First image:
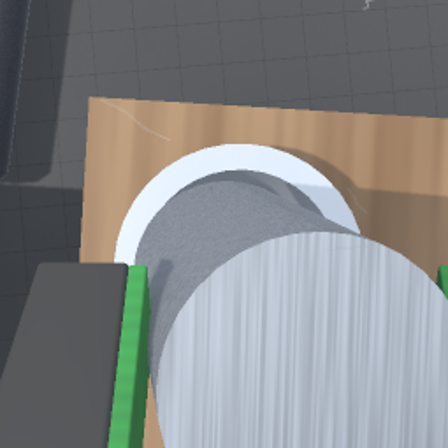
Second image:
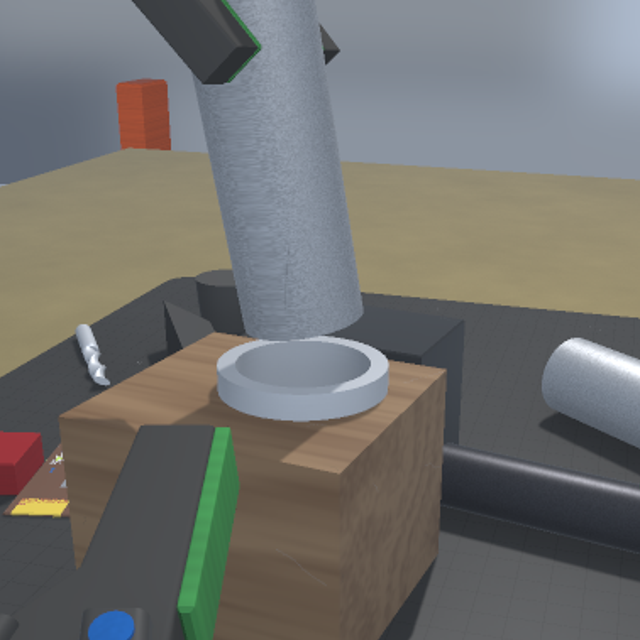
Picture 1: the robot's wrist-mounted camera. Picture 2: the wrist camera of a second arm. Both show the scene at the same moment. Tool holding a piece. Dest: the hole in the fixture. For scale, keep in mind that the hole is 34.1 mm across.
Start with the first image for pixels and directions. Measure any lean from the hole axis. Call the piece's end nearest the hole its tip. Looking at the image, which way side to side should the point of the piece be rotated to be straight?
Right
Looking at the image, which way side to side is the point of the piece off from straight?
Left
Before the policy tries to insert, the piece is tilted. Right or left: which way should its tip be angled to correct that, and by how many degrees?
Right, 4 degrees
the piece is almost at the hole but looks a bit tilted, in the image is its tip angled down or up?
its tip is angled up.
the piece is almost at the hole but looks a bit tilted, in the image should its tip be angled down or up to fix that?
its tip should be angled down.
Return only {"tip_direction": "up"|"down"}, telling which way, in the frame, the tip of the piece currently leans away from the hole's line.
{"tip_direction": "up"}
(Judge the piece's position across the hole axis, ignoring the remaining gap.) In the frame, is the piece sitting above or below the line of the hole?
Below
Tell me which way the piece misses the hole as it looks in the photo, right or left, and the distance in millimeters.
Left, 3 millimeters
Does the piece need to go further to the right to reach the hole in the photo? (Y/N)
Y
